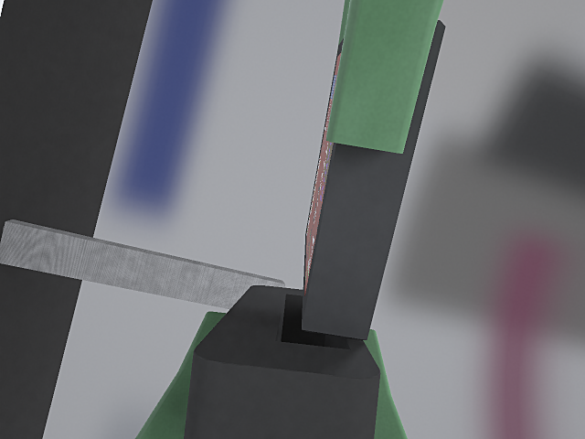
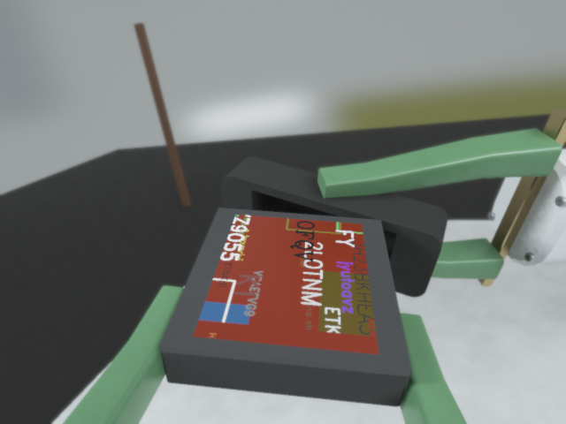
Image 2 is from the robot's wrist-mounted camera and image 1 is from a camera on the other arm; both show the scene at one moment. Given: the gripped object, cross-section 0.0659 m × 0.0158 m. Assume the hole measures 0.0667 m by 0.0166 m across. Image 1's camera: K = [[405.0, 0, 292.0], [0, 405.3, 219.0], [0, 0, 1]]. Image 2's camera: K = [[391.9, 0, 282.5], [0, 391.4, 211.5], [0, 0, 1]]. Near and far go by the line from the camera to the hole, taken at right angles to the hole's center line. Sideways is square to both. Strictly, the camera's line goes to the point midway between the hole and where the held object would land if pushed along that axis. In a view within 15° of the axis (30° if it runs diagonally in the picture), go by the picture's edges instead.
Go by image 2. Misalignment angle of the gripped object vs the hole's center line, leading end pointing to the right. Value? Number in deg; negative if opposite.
-17
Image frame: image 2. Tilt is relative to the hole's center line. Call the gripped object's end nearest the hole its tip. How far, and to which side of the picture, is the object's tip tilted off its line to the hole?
17° to the left
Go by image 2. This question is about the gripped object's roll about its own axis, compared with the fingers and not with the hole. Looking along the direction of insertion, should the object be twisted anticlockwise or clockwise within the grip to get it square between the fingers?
clockwise
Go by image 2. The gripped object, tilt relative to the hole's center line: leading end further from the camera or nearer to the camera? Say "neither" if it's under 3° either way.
Further
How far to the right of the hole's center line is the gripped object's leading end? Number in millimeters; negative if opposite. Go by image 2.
-6.4
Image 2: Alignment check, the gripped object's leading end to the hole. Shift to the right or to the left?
Right
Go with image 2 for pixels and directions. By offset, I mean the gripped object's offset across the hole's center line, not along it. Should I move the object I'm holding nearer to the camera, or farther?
I should move it farther.
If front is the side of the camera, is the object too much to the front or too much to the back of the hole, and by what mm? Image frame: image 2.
Too much to the front, 2.6 mm.
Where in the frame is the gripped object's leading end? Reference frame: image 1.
[328, 276]
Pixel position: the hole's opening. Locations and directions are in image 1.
[309, 314]
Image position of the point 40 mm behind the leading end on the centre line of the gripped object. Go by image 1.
[353, 150]
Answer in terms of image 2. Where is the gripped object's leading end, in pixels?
[297, 228]
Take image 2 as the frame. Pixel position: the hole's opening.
[317, 225]
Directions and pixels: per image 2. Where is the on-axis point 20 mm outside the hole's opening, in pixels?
[299, 252]
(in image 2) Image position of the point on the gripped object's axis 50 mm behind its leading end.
[288, 320]
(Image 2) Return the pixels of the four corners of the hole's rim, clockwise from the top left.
[251, 190], [397, 233], [388, 263], [252, 218]
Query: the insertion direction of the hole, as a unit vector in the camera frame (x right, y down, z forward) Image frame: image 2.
[0.43, -0.53, 0.73]
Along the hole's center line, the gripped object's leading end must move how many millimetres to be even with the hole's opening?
11.4 mm
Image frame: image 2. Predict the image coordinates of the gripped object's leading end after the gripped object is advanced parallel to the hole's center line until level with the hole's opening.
[308, 213]
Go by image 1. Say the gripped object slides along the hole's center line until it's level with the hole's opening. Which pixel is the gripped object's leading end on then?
[324, 312]
